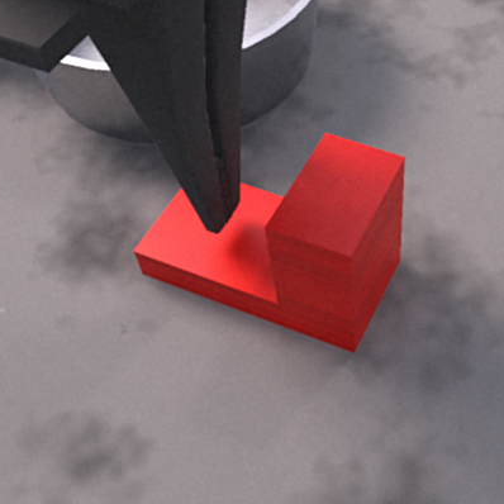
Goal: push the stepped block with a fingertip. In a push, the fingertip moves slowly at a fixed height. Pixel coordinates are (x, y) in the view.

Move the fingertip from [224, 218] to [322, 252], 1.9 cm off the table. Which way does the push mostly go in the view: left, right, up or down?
right

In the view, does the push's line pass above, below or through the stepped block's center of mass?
Through it

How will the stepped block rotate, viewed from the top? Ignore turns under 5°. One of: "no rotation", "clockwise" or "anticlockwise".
no rotation
